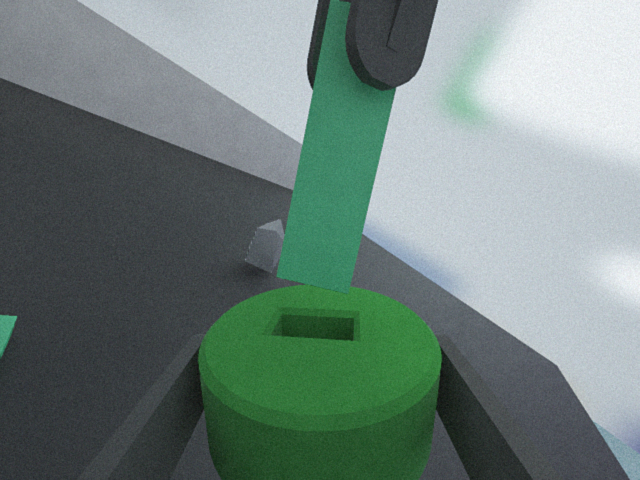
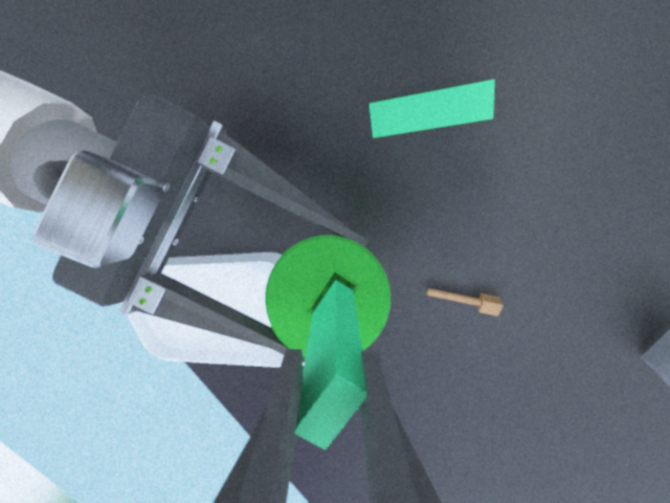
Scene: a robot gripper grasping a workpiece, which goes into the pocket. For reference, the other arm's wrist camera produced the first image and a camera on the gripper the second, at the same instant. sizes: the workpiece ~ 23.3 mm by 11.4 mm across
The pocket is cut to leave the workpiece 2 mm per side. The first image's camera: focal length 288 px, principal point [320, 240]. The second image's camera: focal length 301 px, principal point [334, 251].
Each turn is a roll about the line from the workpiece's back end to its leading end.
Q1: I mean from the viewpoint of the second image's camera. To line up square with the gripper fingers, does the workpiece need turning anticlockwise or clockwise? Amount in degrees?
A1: 32 deg anticlockwise
